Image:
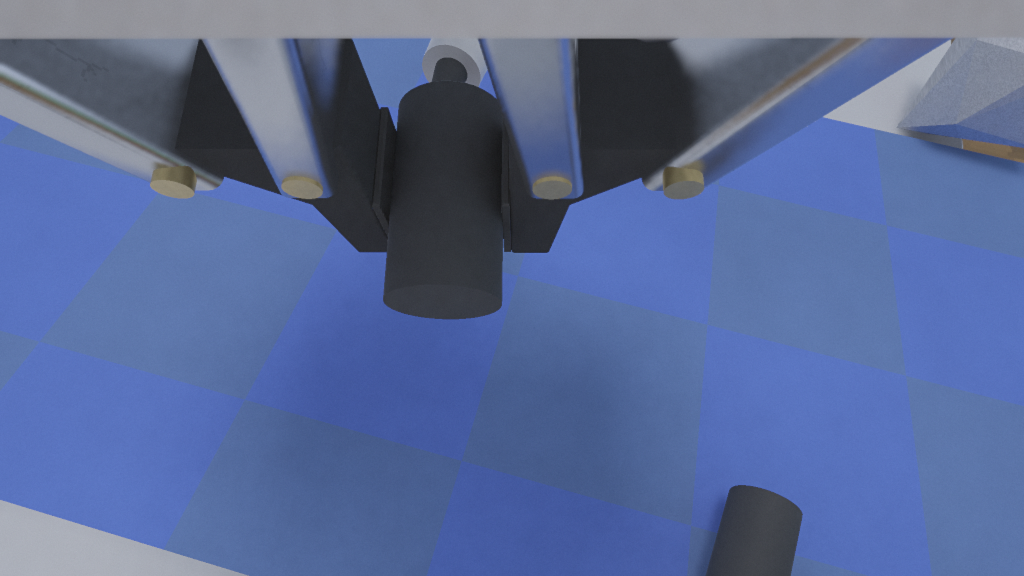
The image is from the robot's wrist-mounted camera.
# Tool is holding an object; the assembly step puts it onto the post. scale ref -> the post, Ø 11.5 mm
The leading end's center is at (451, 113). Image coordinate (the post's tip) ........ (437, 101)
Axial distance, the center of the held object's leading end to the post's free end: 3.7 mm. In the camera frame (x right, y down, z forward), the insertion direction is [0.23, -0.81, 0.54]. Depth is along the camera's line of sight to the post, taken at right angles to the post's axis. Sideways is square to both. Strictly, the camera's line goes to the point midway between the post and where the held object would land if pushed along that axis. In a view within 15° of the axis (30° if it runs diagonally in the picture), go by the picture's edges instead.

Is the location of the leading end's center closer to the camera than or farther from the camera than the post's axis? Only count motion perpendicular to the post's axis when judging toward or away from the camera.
Closer
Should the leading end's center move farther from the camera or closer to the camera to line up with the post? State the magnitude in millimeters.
2.6 mm farther
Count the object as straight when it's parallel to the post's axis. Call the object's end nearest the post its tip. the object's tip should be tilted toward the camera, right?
no
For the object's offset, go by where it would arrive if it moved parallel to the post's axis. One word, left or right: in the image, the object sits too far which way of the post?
right
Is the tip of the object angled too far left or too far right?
Too far left
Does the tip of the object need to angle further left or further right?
Further right
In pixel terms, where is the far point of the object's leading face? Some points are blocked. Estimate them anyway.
(436, 140)
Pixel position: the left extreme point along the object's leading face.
(399, 101)
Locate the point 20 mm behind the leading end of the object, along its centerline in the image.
(446, 230)
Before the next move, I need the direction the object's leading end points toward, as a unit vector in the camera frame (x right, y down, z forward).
[0.01, -0.95, 0.32]
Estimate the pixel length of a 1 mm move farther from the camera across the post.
4.6
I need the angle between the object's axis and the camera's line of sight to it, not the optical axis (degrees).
55
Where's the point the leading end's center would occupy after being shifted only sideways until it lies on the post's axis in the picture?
(430, 116)
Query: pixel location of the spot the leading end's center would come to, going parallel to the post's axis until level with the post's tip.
(458, 98)
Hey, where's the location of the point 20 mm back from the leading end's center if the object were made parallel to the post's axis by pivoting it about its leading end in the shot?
(410, 207)
